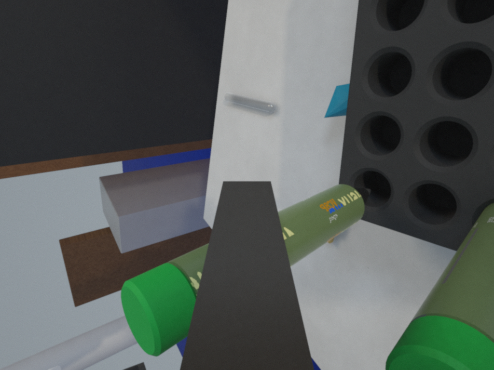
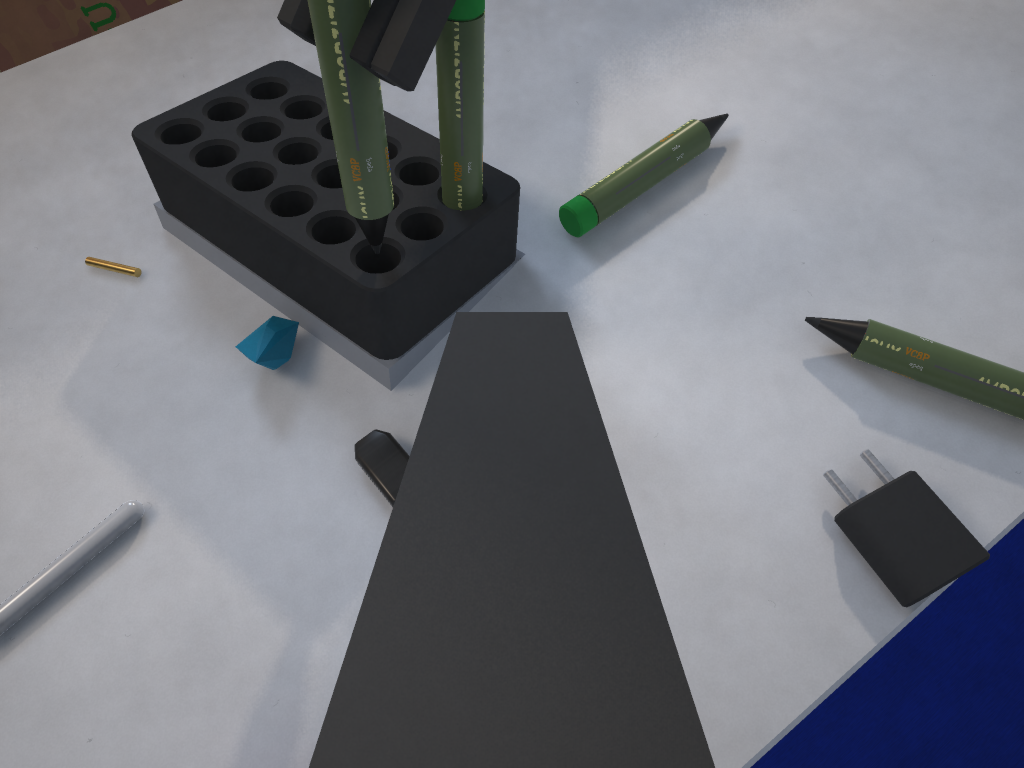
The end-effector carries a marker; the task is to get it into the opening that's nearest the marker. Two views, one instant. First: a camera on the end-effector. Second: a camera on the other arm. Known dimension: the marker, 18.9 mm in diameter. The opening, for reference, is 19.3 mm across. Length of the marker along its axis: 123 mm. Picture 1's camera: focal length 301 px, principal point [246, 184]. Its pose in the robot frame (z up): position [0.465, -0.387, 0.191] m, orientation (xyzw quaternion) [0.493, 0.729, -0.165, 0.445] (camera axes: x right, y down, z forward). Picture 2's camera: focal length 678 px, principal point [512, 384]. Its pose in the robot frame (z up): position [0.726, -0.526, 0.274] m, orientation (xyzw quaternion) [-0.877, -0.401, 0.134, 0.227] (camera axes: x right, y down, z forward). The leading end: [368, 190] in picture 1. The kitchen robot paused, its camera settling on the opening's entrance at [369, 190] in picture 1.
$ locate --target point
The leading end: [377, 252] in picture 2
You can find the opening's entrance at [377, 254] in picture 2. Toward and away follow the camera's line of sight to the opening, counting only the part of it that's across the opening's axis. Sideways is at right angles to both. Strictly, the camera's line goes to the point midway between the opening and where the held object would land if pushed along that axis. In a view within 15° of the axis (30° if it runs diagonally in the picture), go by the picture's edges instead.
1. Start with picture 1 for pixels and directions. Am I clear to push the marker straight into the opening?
Yes. It's lined up and straight, so push it straight in.
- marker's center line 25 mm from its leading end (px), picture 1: [344, 204]
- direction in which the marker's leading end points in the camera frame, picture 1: [0.71, -0.24, 0.66]
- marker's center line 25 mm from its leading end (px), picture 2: [370, 204]
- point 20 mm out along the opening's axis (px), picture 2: [372, 216]
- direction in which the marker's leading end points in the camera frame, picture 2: [-0.04, 0.61, 0.79]
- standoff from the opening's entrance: 1 mm
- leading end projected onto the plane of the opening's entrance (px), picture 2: [377, 254]
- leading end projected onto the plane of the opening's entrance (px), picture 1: [369, 190]
